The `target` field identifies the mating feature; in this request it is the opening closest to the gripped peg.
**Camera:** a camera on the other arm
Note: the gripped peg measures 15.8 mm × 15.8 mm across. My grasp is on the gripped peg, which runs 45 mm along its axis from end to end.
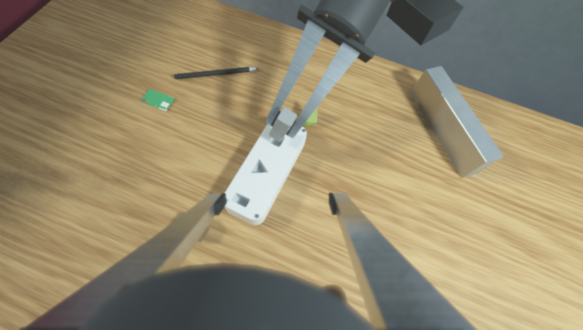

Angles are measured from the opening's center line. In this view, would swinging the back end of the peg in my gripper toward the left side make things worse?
No
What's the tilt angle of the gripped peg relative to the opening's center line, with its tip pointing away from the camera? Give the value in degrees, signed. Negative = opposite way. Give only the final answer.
9
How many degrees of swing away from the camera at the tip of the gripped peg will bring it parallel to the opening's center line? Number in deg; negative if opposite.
-9
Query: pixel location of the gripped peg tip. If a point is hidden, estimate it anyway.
(277, 133)
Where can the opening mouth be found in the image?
(276, 139)
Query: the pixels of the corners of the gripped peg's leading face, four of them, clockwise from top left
(274, 124), (285, 131), (279, 142), (268, 135)
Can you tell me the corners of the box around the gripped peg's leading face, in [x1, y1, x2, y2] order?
[268, 124, 285, 142]
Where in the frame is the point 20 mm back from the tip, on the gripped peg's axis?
(281, 126)
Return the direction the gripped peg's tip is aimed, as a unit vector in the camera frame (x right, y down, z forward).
[-0.27, 0.26, 0.93]
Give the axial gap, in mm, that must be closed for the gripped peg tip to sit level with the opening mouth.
15 mm
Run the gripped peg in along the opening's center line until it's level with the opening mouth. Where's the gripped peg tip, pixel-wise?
(276, 139)
